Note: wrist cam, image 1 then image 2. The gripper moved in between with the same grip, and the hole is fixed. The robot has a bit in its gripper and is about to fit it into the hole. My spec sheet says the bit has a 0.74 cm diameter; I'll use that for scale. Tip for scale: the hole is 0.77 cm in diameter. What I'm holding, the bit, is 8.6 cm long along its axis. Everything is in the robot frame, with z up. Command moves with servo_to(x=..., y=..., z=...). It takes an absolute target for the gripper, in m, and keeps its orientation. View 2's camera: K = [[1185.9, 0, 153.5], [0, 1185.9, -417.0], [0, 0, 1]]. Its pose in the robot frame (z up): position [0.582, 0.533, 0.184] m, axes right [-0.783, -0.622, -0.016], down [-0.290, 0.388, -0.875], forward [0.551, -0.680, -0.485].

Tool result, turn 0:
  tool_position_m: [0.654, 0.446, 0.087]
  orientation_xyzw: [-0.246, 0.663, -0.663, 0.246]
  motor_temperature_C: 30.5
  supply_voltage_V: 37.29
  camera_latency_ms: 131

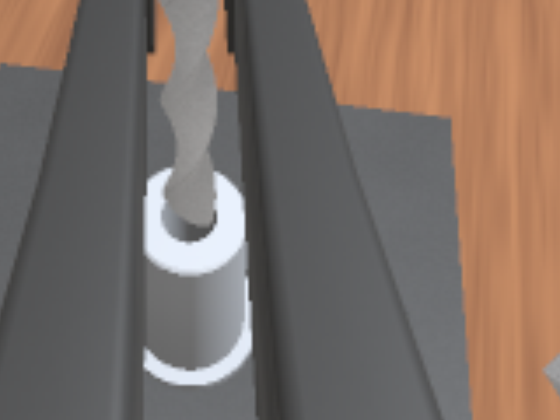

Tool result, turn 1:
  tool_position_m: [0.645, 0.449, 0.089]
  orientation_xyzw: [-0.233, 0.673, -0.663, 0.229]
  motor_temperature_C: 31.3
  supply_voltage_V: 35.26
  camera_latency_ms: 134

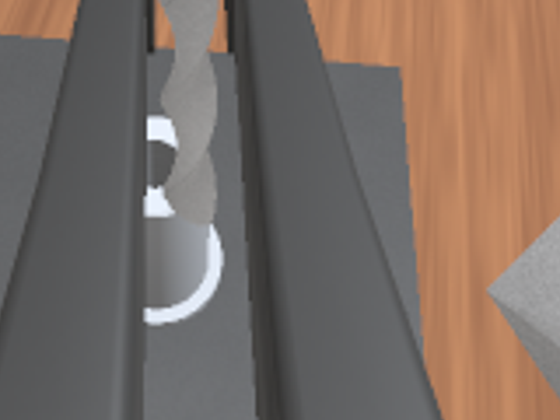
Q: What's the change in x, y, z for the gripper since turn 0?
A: [-0.009, 0.003, 0.002]
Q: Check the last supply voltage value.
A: 35.26 V
